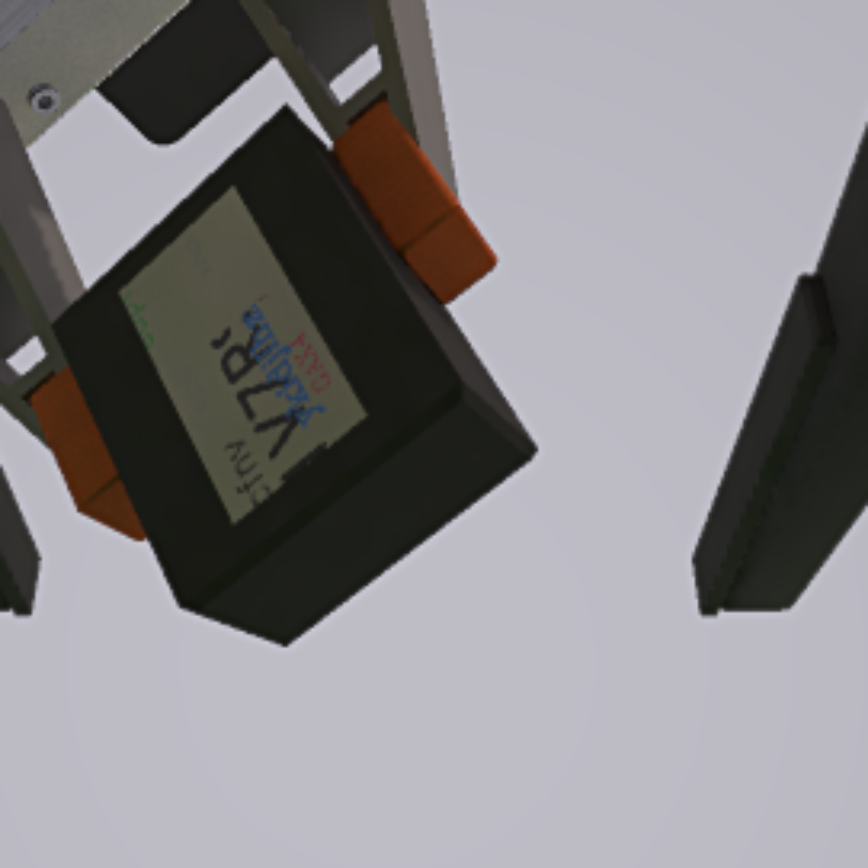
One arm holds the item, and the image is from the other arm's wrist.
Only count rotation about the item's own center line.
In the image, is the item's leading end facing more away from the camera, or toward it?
toward

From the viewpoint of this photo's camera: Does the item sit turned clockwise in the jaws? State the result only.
no

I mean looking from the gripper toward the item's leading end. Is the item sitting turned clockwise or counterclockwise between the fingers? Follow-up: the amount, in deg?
3.1 degrees clockwise

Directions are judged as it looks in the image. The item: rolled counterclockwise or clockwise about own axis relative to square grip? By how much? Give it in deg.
3.1 degrees counterclockwise

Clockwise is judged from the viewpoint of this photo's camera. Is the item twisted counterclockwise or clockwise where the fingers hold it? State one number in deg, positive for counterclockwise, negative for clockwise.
+3.1
